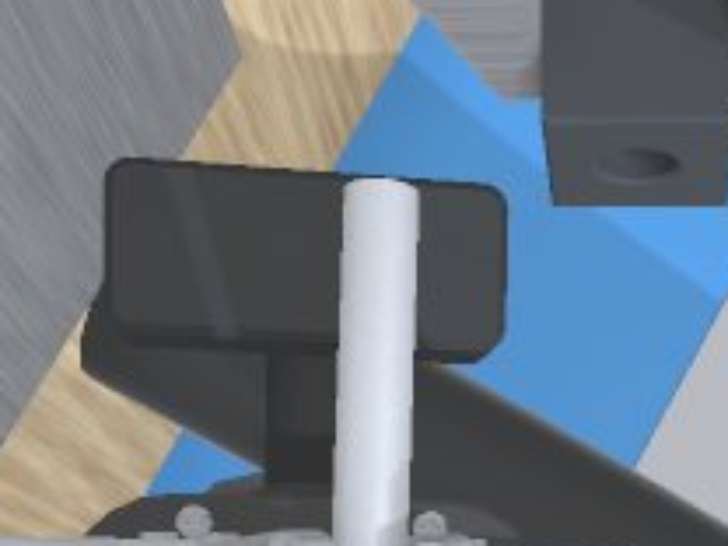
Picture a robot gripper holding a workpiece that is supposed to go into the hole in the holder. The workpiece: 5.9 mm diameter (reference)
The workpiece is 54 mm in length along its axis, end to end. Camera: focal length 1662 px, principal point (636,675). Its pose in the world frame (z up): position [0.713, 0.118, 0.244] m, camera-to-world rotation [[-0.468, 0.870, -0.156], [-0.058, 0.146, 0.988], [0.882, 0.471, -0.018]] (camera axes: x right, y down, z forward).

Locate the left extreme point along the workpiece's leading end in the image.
(344,190)

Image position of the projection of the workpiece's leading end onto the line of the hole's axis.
(637,225)

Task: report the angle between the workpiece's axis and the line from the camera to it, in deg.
69.2°

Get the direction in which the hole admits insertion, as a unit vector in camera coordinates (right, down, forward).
[0.00, -0.99, 0.12]

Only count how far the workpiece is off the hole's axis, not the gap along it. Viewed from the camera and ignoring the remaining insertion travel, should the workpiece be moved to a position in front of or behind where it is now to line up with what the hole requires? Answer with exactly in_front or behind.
behind

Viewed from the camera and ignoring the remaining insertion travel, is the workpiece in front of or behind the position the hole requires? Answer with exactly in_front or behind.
in_front

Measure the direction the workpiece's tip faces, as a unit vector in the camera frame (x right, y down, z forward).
[0.02, -1.00, 0.09]

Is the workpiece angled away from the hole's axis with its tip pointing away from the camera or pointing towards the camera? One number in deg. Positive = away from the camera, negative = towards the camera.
-1.8

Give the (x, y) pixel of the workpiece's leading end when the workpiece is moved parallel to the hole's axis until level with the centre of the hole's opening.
(382,131)

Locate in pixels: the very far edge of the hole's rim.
(634,184)

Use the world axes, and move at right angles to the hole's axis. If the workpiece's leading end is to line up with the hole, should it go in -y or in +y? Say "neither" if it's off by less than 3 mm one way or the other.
+y

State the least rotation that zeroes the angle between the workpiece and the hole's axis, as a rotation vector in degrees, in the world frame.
[1, -1, -2]

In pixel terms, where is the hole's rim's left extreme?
(597,166)

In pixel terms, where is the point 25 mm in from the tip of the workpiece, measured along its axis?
(371,498)

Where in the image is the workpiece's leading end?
(381,192)
